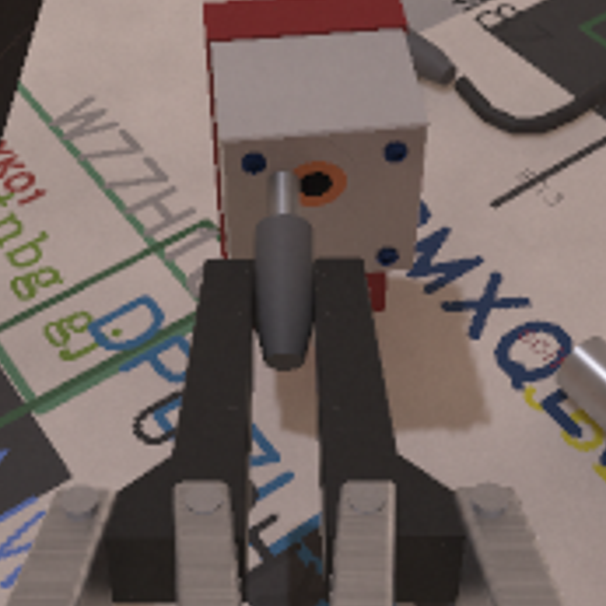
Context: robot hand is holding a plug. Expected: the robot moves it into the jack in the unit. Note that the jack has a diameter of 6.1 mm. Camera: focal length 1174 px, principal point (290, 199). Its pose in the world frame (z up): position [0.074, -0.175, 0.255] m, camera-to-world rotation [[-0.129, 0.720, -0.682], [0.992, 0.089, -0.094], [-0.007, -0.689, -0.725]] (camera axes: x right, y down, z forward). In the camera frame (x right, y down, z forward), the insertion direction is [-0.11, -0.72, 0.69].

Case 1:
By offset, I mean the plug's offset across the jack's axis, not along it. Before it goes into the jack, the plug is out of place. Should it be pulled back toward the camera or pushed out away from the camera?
Pushed out
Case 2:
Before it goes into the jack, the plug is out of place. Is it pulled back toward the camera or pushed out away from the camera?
Pulled back
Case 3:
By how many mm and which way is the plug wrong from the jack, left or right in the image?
5.2 mm left
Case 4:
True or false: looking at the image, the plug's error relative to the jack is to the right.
False
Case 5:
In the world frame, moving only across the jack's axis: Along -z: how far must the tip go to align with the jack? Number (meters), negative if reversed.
0.0032
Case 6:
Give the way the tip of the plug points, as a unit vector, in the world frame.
[-0.98, -0.13, 0.17]
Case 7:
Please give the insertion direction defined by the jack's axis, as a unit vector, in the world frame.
[-0.97, -0.23, 0.00]
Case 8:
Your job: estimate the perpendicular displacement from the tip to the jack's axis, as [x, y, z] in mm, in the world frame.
[-1.3, 5.4, -3.2]
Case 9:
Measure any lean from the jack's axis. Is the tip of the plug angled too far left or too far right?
Too far right
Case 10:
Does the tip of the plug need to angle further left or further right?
Further left
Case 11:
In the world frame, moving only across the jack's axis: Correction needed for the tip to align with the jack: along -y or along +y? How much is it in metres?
+y, 0.0054 m
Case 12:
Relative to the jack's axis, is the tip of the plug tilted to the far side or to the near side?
near side
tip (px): (283, 176)
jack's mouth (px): (315, 184)
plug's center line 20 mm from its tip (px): (284, 276)
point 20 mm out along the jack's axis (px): (329, 271)
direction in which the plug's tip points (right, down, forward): [-0.01, -0.83, 0.56]
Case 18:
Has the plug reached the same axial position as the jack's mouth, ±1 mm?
yes
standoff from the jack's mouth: 0.0005 m
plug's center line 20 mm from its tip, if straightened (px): (296, 264)
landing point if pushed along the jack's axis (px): (283, 174)
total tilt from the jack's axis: 11°
